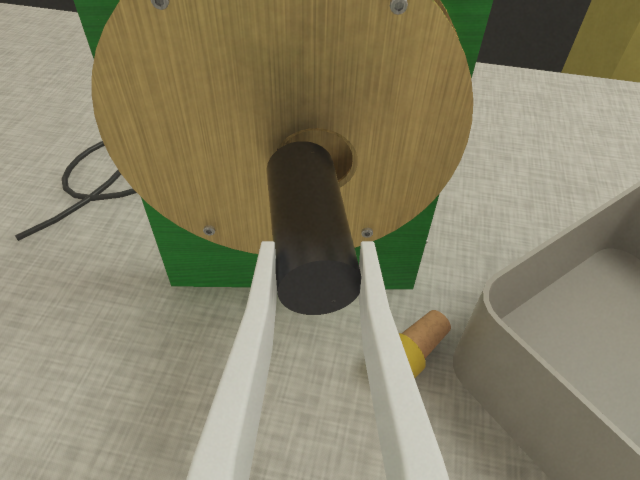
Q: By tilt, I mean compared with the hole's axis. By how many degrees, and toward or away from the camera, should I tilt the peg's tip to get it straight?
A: 3 degrees, toward the camera.

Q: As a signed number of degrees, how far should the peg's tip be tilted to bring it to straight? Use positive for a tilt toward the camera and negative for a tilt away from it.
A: +3°

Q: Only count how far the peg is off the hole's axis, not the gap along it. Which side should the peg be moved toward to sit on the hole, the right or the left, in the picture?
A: right

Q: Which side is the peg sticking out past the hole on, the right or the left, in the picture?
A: left

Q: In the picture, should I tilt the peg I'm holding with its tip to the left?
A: No

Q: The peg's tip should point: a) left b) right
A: b

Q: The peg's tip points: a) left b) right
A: a
